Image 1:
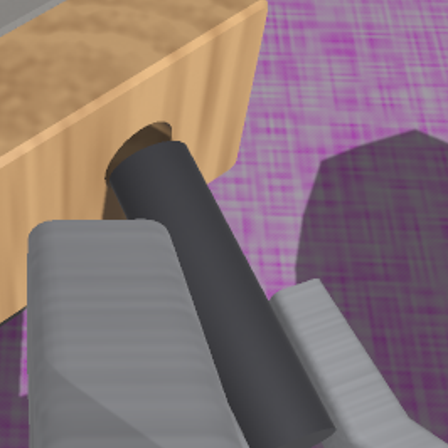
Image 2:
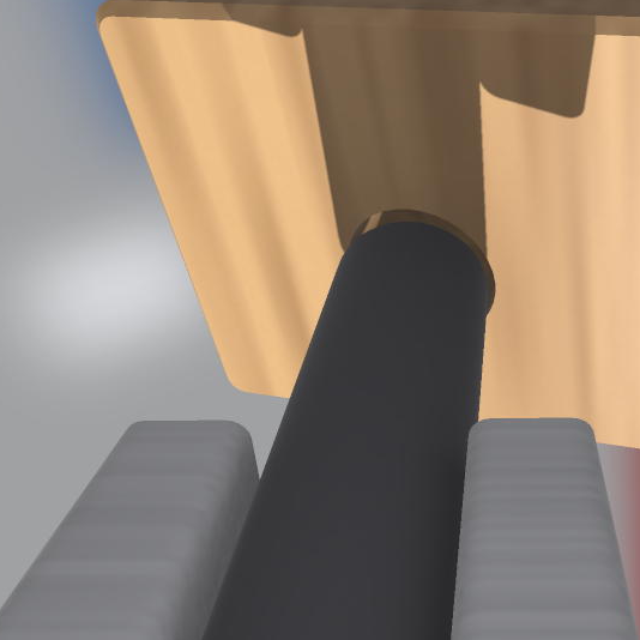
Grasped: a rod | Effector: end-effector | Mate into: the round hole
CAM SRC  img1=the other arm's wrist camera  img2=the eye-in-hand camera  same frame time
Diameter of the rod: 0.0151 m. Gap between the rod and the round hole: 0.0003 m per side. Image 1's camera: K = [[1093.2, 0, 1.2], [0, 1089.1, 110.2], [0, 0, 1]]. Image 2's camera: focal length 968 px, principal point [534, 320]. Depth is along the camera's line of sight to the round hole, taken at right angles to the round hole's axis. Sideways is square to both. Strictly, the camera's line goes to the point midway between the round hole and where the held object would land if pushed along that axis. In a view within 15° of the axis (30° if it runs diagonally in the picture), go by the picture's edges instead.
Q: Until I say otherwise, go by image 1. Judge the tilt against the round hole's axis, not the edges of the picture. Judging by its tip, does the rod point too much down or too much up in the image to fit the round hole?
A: up
